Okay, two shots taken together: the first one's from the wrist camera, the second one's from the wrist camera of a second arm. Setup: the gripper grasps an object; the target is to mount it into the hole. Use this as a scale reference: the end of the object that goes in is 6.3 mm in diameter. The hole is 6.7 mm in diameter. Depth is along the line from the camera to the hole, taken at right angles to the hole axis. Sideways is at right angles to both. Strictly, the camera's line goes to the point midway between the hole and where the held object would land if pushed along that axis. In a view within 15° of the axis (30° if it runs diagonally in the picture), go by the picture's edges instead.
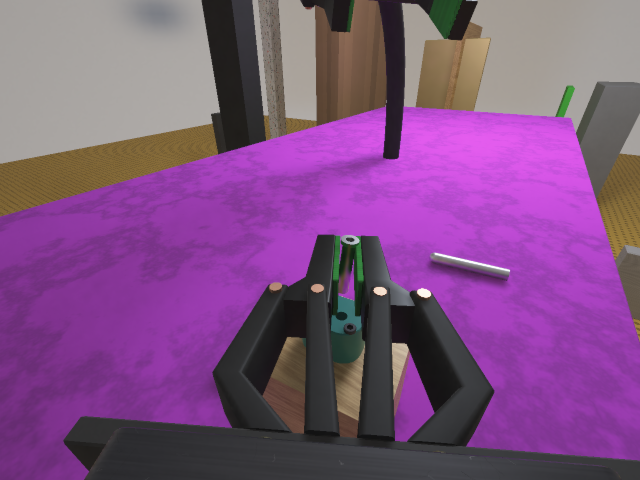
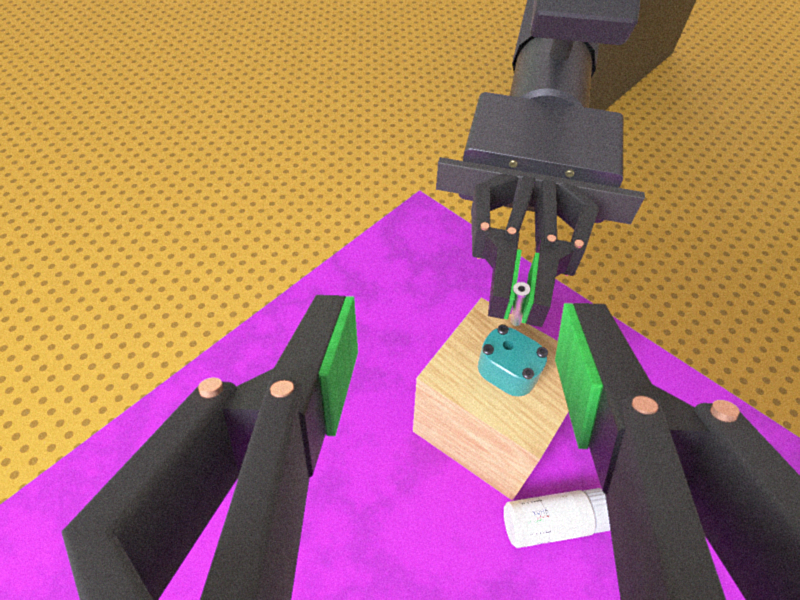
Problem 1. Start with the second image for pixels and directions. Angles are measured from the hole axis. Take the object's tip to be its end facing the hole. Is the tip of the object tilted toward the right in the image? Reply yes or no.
yes

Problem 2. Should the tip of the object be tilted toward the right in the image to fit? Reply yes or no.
no

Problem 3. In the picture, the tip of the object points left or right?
right

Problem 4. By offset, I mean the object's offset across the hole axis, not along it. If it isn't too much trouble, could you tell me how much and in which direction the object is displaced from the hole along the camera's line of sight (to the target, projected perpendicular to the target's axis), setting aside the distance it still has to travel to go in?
3 mm away from the camera

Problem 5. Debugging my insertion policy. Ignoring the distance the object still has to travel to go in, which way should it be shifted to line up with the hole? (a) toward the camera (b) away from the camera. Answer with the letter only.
a
